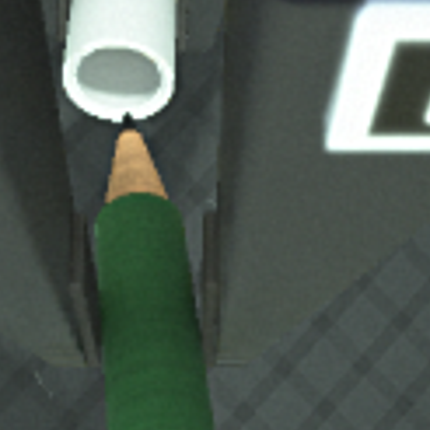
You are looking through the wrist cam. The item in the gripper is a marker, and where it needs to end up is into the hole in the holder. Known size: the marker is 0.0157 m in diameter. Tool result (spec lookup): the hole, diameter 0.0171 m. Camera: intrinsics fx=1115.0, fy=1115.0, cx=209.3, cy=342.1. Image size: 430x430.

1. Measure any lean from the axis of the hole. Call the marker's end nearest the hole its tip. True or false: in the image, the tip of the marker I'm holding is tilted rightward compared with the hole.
False
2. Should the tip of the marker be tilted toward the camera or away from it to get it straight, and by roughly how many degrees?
Toward the camera, 14°
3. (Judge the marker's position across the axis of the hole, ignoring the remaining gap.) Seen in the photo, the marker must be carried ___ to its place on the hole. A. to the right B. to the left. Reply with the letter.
B
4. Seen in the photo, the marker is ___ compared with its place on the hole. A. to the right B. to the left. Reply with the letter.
A
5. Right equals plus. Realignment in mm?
-2 mm
